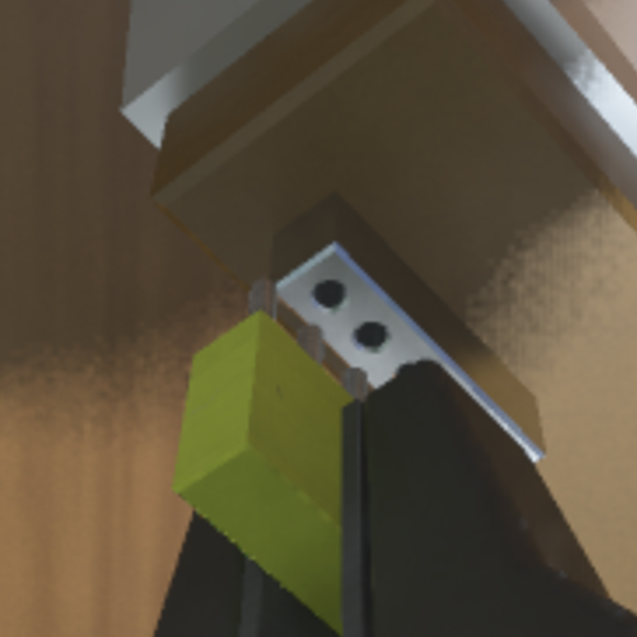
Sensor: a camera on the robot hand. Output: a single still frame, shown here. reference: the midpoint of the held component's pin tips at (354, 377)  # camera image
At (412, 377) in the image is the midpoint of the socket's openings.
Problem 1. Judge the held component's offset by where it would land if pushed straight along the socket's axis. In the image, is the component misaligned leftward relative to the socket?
Yes
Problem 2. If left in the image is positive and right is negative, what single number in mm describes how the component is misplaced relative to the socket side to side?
+4.4 mm
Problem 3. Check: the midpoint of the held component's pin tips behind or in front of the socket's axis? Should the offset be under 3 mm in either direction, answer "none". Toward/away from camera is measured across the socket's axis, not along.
In front
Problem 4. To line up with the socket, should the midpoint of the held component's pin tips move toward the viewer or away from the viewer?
Away
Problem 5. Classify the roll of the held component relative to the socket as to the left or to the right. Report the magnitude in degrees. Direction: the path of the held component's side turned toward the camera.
0°
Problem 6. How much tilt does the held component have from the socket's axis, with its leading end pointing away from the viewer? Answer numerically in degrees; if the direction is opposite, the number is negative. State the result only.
-1
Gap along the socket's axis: 6.4 mm
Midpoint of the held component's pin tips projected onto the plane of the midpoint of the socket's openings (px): (354, 328)
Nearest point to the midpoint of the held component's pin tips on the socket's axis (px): (415, 428)
